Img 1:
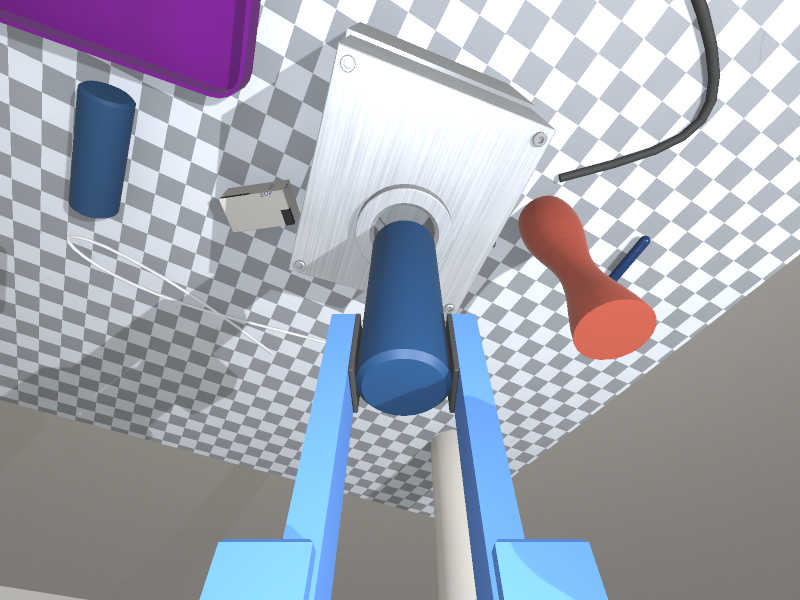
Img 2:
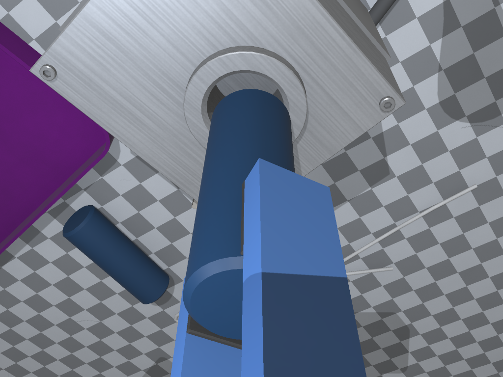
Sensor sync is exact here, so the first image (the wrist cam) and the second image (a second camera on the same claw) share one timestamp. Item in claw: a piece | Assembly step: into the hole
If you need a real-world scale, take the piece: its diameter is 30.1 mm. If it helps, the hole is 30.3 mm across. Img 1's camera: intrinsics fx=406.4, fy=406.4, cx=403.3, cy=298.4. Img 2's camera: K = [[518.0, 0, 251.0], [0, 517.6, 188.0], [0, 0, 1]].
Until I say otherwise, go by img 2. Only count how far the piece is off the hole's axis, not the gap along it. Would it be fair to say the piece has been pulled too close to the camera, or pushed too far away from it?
pushed
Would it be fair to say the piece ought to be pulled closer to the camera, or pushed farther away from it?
pulled
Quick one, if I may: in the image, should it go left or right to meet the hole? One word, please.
left
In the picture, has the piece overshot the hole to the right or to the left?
It has overshot to the right.
